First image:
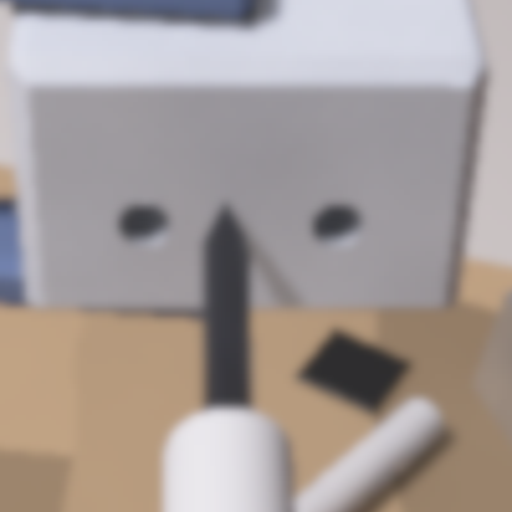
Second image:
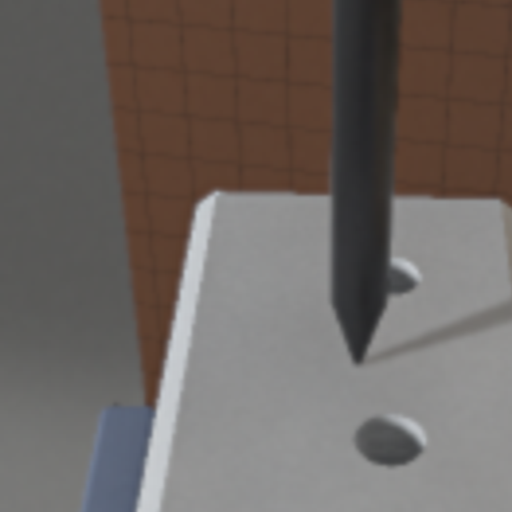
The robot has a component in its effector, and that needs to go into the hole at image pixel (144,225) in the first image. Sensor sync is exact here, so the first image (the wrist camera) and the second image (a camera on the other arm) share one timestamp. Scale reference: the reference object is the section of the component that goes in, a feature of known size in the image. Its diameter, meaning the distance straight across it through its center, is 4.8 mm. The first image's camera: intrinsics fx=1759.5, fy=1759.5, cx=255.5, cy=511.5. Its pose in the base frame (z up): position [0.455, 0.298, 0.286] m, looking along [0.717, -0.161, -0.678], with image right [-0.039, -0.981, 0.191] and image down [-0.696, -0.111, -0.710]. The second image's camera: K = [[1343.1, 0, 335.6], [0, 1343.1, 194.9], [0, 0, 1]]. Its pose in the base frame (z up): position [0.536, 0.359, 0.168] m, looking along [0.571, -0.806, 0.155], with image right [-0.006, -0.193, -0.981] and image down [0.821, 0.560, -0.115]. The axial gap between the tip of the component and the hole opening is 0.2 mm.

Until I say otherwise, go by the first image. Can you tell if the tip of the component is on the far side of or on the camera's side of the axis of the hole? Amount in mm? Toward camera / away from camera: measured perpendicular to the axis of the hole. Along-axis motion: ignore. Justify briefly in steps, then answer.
The first image: tip at (225, 205), hole at (144, 225)
The second image: tip at (357, 363), hole at (389, 440)
Let g be the gap along the axis, d the offset away from the first image's camera, and s the offset to the right in the first image
s ≈ 8.8 mm
In the first image it looks -2.3 mm out along the axis: 0.58 g + 0.82 d - 0.03 s = -2.3
In the second image it looks -3.1 mm across the axis (right is positive): 1.0 d - 0.05 s = -3.1
Solving: g = 0.3 mm, d = -2.7 mm
Final answer: camera's side, 2.7 mm
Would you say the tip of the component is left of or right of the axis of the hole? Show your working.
Tip at (225, 205), hole at (144, 225)
Gap along the axis ≈ 0.2 mm
Pushed straight in, it lands at (225, 204)
Its miss has a component of 81.8 px right
Scale that way ≈ 9.35 px/mm
Offset = 81.8 / 9.35 = 8.7 mm
Final answer: right
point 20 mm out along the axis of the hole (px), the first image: (142, 343)
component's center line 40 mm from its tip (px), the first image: (228, 460)
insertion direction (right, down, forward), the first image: [-0.04, -0.70, 0.71]
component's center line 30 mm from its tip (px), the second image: (366, 53)
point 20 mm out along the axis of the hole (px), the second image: (400, 237)
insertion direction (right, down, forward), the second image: [-0.01, 0.82, 0.57]
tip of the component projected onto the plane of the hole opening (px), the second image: (357, 364)
